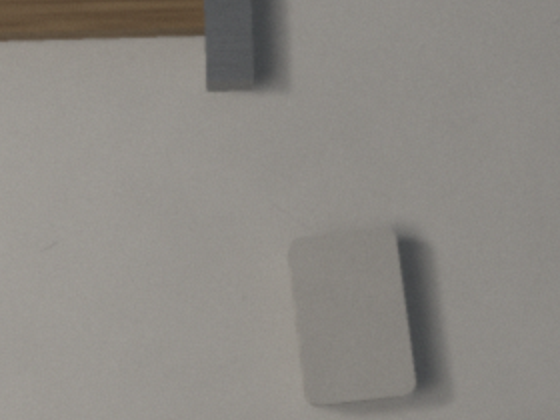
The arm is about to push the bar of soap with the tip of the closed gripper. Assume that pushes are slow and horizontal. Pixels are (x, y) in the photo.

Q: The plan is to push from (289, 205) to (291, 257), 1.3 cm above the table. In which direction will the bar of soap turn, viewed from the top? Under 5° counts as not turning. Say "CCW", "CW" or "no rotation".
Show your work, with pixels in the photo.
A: In the photo, it goes mostly down.
The center of mass is at (350, 317).
The push's line passes left of the center of mass.
Pushing down, left of the center of mass, turns it counterclockwise.
Answer: CCW
